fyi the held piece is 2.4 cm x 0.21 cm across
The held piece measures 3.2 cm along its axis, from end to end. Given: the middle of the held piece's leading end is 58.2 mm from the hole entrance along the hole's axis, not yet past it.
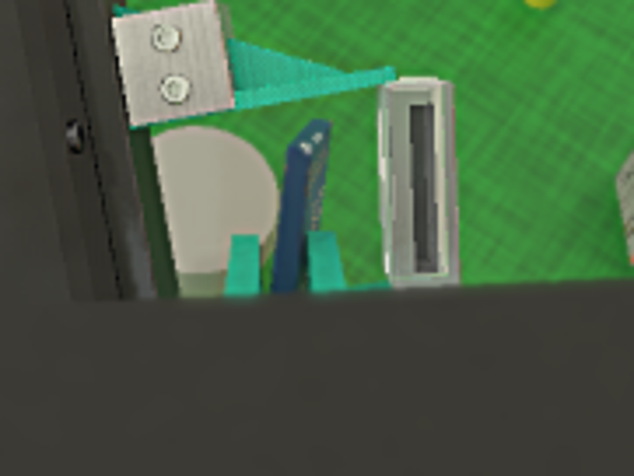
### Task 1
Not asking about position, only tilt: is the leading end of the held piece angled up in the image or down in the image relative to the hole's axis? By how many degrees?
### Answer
1 deg up
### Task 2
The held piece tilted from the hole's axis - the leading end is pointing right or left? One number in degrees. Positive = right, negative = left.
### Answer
5
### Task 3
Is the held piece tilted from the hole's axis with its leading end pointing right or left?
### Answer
Right
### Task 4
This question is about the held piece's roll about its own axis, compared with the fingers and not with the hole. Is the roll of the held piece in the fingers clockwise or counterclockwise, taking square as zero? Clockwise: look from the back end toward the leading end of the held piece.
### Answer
Clockwise
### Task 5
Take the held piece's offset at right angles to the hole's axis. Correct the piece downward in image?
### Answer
Yes
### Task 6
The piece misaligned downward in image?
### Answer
No
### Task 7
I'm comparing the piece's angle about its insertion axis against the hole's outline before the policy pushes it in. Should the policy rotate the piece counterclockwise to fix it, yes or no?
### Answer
Yes.
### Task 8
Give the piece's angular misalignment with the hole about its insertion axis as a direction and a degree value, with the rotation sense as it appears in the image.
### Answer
clockwise 9 deg
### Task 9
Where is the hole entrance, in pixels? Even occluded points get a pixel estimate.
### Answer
(424, 188)
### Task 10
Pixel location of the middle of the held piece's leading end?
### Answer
(309, 232)
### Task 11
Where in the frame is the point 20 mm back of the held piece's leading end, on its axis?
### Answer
(293, 268)
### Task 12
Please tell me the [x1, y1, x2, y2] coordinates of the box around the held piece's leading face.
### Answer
[285, 118, 332, 345]
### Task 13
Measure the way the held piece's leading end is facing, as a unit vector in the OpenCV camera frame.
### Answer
[0.05, -0.05, 1.00]
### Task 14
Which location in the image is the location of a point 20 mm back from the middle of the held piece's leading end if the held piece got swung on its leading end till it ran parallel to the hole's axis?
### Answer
(315, 264)
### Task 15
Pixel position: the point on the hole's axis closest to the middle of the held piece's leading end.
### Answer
(487, 248)
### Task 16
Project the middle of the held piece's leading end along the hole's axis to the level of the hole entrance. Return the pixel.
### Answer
(299, 177)
